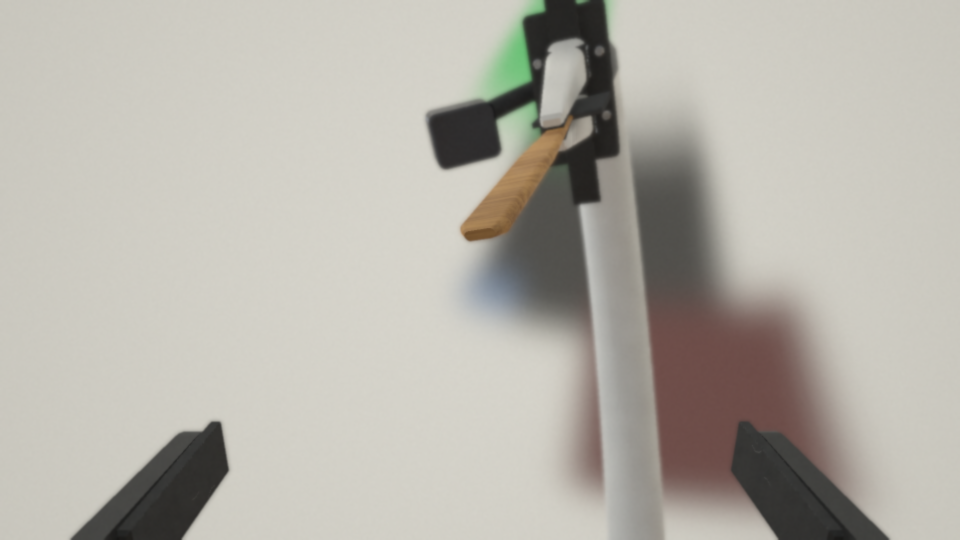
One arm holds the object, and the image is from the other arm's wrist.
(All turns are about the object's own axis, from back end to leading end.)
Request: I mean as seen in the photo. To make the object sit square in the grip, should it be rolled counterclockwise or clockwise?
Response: clockwise
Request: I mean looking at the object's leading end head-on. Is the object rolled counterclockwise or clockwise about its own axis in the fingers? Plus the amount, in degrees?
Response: counterclockwise, 4 degrees
